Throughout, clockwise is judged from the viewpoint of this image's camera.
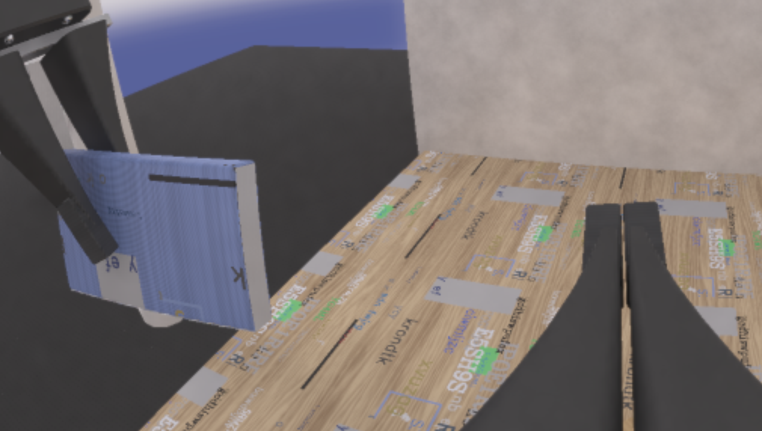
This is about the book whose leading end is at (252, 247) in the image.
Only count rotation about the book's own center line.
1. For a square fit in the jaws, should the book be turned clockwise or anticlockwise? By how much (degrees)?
18° anticlockwise
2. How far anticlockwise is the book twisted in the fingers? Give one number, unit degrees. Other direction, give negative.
-18
